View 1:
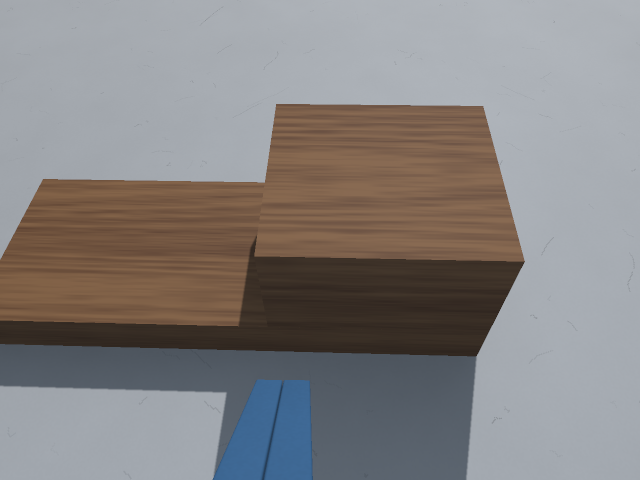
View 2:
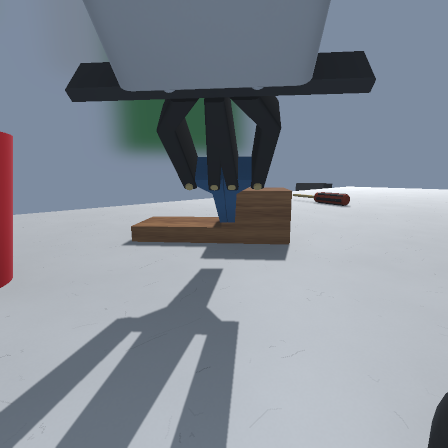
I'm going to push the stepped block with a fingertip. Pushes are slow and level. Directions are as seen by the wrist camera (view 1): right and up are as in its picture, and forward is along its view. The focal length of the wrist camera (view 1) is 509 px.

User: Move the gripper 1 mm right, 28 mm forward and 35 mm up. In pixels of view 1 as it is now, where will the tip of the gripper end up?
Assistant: (295, 252)

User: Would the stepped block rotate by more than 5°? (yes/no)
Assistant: no
